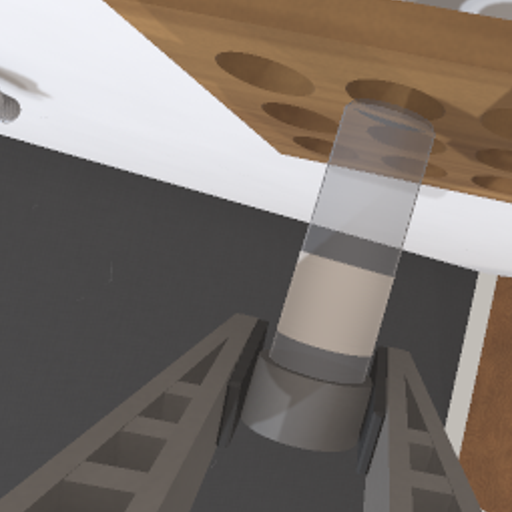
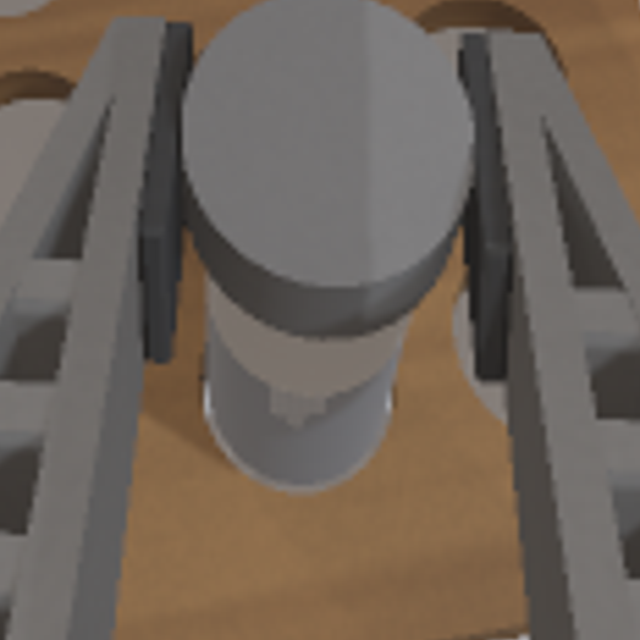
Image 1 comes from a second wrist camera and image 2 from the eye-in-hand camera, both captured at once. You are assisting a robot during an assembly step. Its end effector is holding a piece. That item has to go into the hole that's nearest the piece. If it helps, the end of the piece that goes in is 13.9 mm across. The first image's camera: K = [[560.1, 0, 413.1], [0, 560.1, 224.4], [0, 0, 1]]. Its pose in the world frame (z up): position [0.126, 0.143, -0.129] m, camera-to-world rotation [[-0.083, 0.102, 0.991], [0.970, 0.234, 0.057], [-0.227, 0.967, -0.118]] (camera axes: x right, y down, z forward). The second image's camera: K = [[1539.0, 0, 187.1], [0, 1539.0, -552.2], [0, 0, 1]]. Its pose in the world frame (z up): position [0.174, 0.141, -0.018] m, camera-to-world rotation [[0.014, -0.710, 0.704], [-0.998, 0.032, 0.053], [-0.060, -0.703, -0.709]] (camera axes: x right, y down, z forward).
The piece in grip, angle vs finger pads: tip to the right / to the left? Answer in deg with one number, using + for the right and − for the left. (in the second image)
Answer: -3

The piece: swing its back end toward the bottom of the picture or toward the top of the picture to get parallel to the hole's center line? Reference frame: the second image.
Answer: down

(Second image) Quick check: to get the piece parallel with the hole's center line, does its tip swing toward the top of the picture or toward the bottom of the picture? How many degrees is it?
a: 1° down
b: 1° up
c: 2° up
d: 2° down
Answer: c
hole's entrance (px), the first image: (395, 101)
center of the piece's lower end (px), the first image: (392, 116)
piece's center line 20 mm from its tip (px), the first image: (353, 245)
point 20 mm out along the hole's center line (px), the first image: (363, 230)
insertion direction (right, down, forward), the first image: [0.23, -0.97, 0.12]
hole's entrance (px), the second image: (297, 378)
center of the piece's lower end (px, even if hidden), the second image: (296, 383)
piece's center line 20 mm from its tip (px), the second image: (307, 292)
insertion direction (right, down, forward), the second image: [0.06, 0.70, 0.71]
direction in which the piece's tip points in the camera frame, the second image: [0.01, 0.73, 0.69]
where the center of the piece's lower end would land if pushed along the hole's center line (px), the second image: (297, 392)
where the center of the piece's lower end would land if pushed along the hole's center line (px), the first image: (396, 99)
